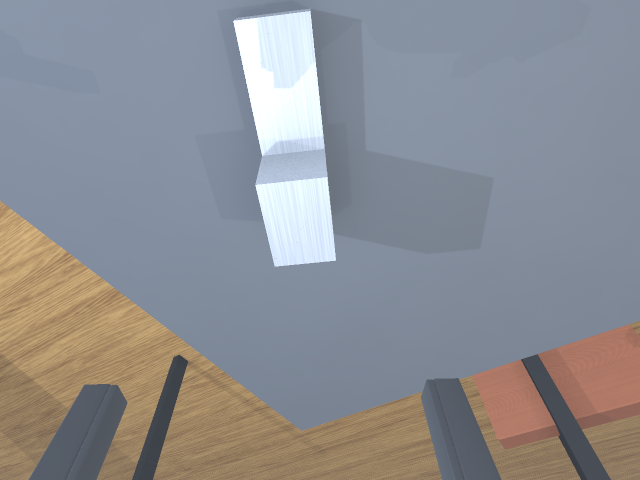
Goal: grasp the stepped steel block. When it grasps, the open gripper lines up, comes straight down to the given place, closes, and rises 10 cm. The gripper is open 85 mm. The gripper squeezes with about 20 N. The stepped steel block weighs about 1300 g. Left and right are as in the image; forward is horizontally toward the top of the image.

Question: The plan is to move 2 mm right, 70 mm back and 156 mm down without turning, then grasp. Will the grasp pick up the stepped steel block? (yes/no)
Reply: no
